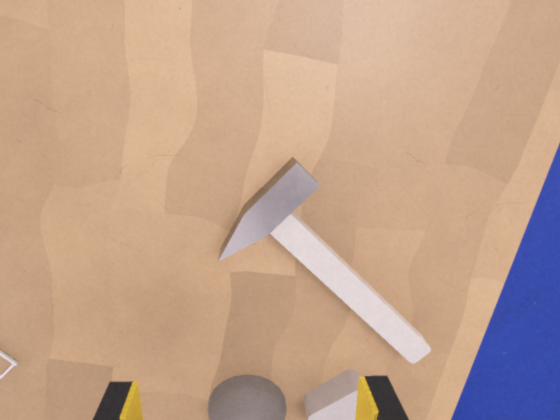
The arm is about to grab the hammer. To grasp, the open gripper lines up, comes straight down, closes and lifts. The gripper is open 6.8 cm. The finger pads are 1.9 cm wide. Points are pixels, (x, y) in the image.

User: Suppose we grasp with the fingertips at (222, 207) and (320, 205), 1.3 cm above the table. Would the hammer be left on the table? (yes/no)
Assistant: no
